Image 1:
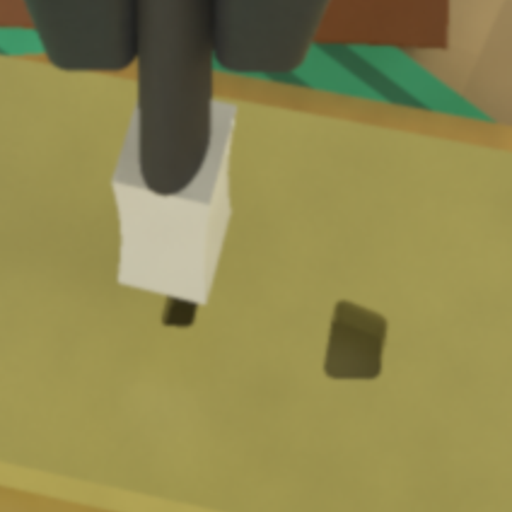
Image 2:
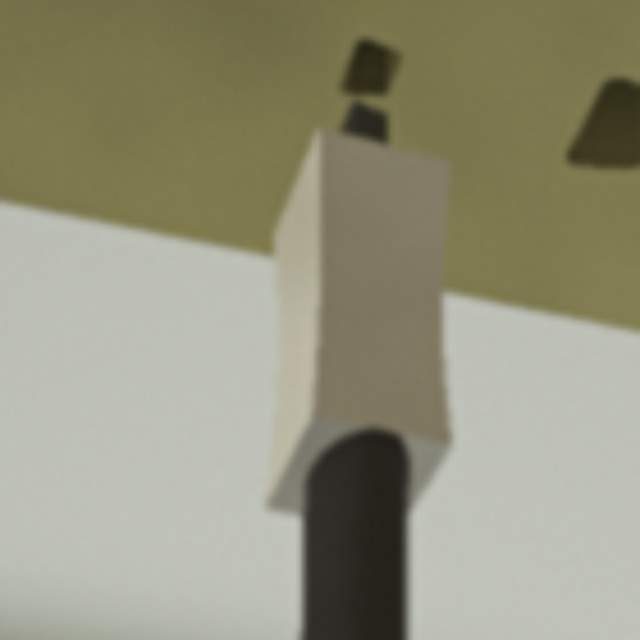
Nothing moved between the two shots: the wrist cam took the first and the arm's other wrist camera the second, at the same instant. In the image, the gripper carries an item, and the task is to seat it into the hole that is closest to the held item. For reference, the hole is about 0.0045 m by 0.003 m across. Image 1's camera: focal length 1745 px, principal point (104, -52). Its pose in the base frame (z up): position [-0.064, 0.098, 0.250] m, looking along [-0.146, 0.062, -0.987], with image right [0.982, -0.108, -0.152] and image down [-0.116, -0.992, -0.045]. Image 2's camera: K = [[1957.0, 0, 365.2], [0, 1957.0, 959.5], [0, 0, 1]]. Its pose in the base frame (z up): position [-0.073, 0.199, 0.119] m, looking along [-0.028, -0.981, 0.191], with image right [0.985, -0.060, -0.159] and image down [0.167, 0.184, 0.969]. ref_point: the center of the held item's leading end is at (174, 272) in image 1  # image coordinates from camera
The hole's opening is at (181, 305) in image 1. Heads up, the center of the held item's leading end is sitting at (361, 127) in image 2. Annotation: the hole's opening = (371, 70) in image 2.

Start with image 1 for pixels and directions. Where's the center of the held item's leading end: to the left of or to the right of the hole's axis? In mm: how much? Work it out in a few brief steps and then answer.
Tip at (174, 272), hole at (181, 305)
Gap along the axis ≈ 5.3 mm
Pushed straight in, it lands at (174, 296)
Its miss has a component of 6.3 px to the left
Scale that way ≈ 10.87 px/mm
Offset = 6.3 / 10.87 = 0.6 mm
So: left, 0.6 mm
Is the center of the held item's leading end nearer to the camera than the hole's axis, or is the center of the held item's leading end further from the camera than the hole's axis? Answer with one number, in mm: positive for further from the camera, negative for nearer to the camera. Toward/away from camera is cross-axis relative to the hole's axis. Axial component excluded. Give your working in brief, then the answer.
Image 1: tip at (174, 272), hole at (181, 305)
Image 2: tip at (361, 127), hole at (371, 70)
Let g be the gap along the axis, d the offset away from image 1's camera, and s the offset to the right in image 1
s ≈ -0.6 mm
In image 1 it looks 2.9 mm out along the axis: 0.39 g + 0.92 d = 2.9
In image 2 it looks 3.1 mm out along the axis: 0.71 g - 0.71 d + 0.05 s = 3.1
Solving: g = 5.3 mm, d = 0.9 mm
So: +0.9
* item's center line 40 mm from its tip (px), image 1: (175, 36)
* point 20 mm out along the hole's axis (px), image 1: (182, 208)
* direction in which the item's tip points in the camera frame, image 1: [0.03, 0.57, 0.82]
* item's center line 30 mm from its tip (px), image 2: (354, 571)
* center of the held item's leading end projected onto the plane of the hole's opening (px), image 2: (363, 57)
